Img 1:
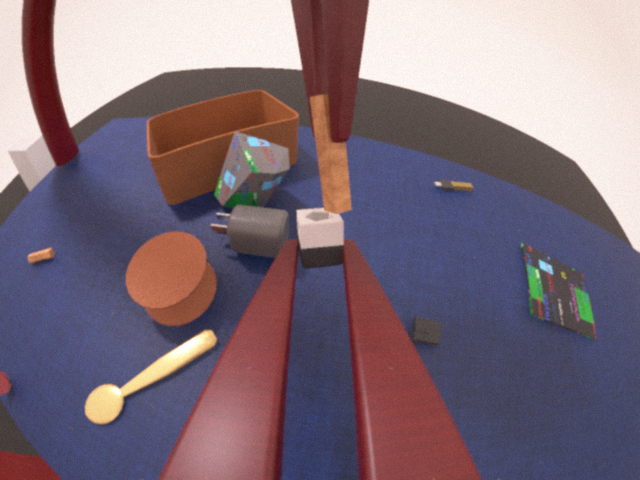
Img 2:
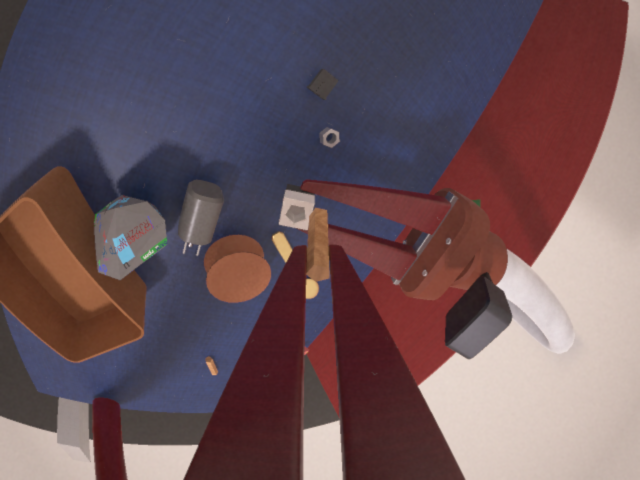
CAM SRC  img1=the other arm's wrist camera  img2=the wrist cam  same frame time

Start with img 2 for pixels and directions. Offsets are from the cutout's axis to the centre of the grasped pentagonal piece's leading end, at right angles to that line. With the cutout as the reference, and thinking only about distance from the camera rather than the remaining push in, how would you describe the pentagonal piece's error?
Closer to the camera than the target

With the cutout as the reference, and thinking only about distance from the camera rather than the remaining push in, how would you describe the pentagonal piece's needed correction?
Further from the camera

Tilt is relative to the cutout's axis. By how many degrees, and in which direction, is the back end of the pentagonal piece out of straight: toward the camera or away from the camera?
6°, away from the camera

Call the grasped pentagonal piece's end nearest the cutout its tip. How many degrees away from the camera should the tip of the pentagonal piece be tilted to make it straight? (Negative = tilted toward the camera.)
6°

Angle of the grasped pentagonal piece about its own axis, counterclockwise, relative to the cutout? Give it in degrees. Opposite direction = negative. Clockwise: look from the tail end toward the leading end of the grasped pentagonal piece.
-1

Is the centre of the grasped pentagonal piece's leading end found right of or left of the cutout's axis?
Right

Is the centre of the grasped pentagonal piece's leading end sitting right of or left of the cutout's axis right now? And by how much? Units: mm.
Right, 14 mm

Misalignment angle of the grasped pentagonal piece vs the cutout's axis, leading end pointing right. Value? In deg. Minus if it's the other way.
1
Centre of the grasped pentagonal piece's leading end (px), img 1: (338, 208)
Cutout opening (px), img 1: (318, 215)
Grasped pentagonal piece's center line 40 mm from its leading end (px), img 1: (327, 109)
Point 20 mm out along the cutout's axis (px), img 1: (317, 172)
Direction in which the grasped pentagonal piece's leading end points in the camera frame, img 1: [0.12, 0.87, 0.48]
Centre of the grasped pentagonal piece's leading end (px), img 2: (319, 215)
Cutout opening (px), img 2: (296, 214)
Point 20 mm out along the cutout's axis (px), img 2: (293, 232)
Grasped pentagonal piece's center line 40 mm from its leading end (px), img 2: (318, 264)
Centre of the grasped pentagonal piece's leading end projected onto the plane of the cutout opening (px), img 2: (319, 209)
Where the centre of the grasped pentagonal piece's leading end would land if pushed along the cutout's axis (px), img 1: (338, 224)
